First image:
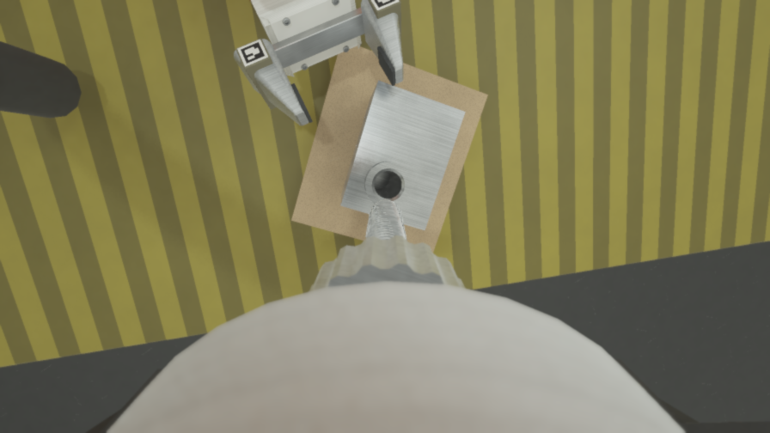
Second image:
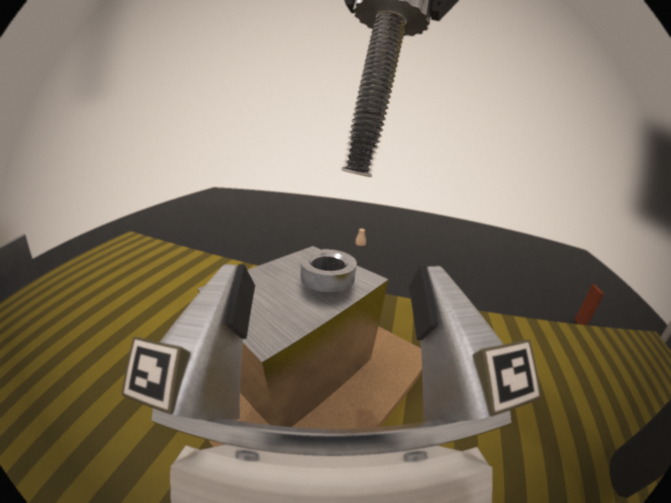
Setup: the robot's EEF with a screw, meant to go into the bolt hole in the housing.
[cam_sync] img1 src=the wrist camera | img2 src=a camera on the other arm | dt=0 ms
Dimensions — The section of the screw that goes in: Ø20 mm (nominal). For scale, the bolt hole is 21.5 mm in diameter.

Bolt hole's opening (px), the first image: (388, 185)
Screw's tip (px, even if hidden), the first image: (385, 214)
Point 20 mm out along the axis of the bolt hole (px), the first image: (392, 187)
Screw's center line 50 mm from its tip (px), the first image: (386, 243)
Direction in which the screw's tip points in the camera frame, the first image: [0.00, -0.27, 0.96]
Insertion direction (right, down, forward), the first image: [-0.12, -0.18, 0.98]
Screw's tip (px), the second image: (356, 173)
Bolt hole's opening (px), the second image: (328, 261)
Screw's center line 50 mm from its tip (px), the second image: (374, 94)
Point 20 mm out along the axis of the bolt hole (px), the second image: (330, 231)
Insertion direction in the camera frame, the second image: [-0.07, 0.91, 0.41]
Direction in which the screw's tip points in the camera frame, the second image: [-0.20, 0.91, 0.37]
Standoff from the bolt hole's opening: 54.5 mm
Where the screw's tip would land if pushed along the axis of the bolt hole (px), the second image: (348, 256)
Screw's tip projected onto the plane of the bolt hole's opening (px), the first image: (377, 202)

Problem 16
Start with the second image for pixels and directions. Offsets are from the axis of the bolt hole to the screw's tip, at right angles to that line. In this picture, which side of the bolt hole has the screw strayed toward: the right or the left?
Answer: It has strayed toward the right.

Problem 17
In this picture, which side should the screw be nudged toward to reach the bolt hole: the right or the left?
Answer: It should be nudged toward the left.

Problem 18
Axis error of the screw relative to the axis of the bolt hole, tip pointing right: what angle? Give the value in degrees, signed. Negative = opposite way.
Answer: -7.8

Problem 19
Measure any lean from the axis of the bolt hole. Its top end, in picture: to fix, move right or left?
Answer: left

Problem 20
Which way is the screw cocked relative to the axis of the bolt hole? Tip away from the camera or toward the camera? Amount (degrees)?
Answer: Toward, 2.6°

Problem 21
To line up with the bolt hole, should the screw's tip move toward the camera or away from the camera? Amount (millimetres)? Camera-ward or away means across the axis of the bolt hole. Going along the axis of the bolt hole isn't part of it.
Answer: Toward, 9.0 mm

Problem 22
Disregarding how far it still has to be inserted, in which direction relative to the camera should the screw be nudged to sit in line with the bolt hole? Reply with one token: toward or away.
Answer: toward

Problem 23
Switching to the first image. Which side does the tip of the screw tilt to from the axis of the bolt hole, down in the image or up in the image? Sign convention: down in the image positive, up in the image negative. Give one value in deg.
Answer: -5.2

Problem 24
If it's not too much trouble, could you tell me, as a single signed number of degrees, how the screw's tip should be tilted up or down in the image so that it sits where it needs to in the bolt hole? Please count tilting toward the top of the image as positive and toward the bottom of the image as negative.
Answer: -5.2°
